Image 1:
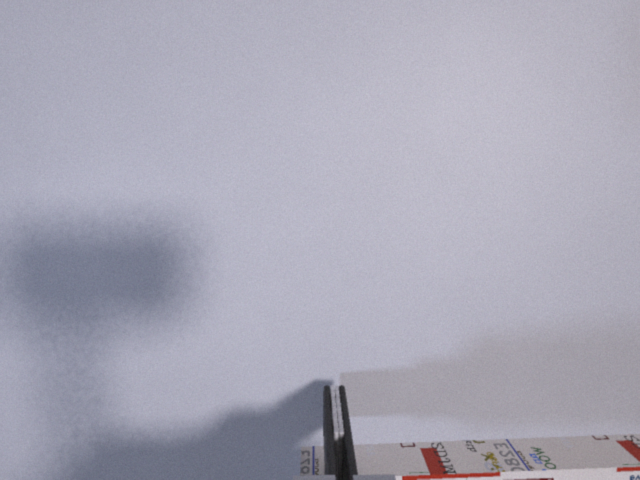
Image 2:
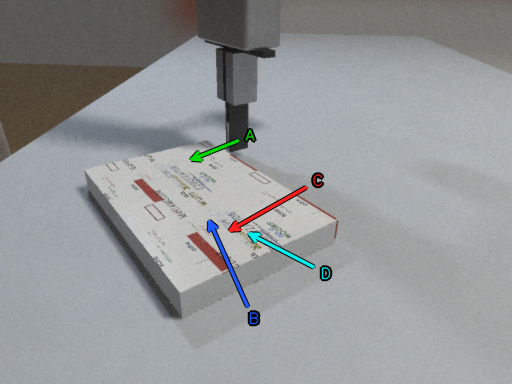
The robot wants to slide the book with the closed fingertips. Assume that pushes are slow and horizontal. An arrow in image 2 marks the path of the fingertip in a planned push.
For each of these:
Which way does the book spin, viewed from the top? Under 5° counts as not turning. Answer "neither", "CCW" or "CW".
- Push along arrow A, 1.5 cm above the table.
CCW
